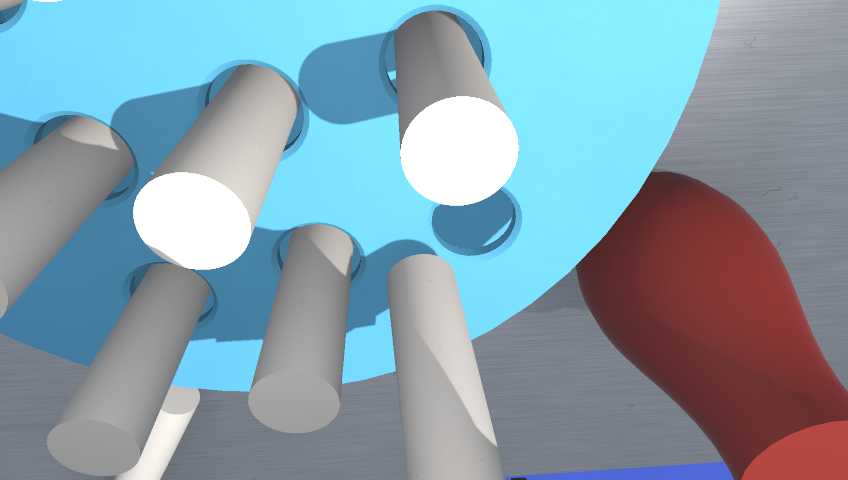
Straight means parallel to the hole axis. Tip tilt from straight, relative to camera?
6° toward the camera.
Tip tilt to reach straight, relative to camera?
6° away from the camera.
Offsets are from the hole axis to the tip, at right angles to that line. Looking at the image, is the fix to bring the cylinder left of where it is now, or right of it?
The fix is to bring it right.
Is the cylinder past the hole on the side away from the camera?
Yes
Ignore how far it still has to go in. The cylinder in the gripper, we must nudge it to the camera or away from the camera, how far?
To the camera, 9.9 mm.
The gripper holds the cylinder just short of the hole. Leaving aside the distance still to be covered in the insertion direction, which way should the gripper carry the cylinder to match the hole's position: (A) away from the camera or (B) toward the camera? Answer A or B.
B
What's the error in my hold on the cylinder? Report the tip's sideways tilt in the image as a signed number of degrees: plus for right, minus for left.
-3°
